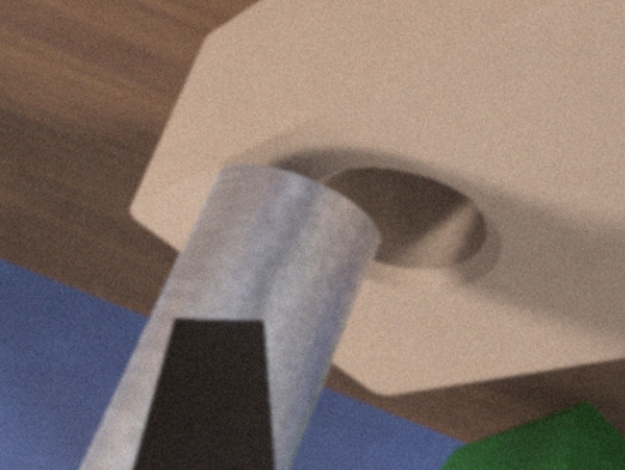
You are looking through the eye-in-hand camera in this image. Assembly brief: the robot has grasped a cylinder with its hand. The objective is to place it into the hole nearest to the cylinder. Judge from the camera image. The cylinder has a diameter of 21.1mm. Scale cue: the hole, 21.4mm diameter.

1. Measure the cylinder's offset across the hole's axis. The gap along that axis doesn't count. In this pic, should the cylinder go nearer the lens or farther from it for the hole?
Farther
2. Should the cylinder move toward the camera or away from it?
away
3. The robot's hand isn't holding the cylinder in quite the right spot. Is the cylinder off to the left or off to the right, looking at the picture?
It's off to the left.
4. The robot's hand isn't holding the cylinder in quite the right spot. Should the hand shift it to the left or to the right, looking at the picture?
It should shift it to the right.
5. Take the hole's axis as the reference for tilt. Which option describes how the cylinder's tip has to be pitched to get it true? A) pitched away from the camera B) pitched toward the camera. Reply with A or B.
A
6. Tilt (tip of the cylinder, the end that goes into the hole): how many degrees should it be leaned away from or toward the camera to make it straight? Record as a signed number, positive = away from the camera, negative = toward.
12°
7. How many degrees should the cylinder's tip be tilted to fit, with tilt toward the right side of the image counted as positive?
-5°
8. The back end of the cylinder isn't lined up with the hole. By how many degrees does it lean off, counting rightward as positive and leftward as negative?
-5°
